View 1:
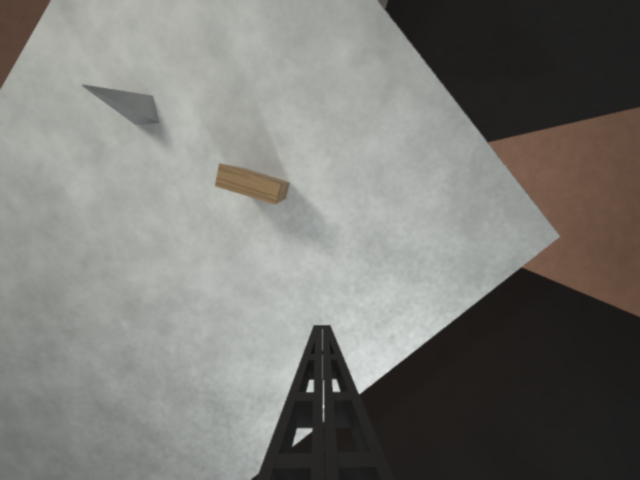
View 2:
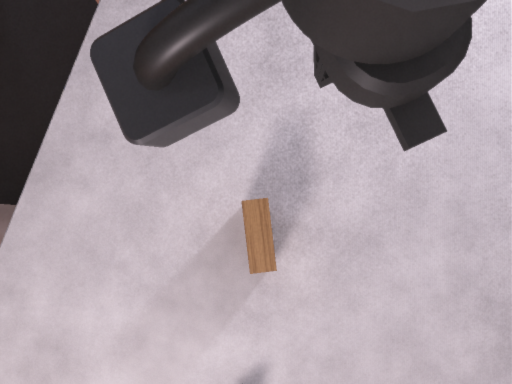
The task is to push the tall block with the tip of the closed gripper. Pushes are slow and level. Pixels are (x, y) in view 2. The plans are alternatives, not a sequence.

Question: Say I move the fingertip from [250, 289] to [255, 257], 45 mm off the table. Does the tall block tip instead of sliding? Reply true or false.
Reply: false

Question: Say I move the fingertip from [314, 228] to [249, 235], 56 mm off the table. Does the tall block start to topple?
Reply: Yes.

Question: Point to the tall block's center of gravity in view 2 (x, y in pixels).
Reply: [258, 234]

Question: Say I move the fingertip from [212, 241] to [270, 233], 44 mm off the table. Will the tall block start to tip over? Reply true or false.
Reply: true

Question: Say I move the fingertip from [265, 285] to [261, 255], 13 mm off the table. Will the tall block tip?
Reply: No.

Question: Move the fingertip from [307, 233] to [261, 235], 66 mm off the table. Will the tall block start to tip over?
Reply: Yes.

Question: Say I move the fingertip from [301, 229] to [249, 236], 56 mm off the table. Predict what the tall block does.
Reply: It starts to tip over.
